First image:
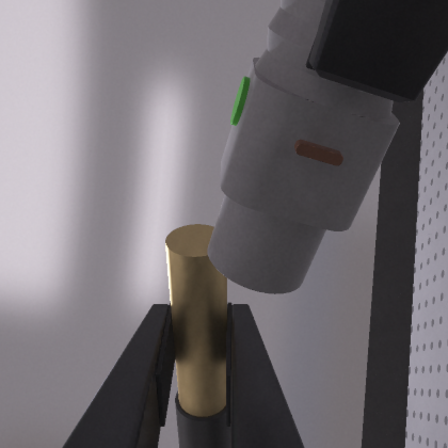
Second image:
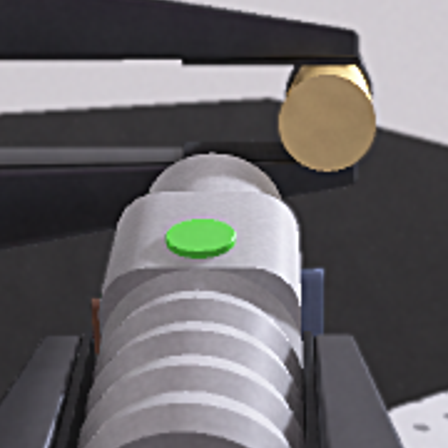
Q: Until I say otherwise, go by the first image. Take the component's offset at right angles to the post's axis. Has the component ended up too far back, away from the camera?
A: No

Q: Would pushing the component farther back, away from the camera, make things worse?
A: No

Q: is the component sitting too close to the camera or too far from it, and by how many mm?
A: too close to the camera, 18 mm

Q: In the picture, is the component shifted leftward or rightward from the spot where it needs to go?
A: It's shifted rightward.

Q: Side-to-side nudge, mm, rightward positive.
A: -14 mm

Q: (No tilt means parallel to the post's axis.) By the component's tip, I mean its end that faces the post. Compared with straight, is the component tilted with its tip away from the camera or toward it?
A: It's tilted with its tip toward the camera.

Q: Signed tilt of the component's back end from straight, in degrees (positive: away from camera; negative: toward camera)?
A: +2°

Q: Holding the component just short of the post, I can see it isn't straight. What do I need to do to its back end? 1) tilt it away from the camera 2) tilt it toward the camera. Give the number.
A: 2

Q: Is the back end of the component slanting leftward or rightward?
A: It slants rightward.
